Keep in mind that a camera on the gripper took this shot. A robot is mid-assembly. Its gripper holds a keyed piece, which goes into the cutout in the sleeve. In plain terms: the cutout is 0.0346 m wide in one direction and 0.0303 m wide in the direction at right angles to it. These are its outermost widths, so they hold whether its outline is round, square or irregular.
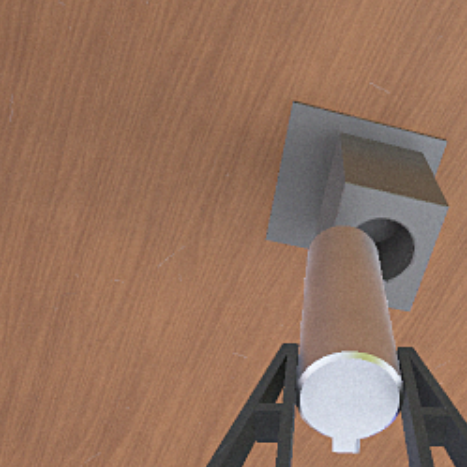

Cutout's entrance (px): (379, 251)
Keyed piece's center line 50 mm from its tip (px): (345, 323)
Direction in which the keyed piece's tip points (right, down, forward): [-0.02, -0.50, 0.87]
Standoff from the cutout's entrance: 34.1 mm
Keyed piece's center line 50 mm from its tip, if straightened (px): (348, 333)
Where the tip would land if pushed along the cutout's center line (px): (339, 221)

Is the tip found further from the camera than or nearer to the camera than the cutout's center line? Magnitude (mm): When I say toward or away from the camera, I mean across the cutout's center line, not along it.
Nearer, 16.7 mm

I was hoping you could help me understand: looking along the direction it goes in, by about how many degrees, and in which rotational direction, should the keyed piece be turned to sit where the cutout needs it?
11.4° clockwise

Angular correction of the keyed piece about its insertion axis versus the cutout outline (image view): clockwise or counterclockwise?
clockwise

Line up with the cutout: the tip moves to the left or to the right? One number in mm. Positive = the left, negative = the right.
-15.2

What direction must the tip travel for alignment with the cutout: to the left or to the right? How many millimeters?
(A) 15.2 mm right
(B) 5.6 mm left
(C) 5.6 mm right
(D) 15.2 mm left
A

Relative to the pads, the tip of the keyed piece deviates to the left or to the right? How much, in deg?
Right, 0.2 deg

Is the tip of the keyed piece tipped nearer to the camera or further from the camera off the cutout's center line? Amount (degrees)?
Further, 4.1 deg

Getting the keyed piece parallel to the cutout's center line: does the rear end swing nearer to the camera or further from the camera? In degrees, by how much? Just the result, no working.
Further, 4.1 deg
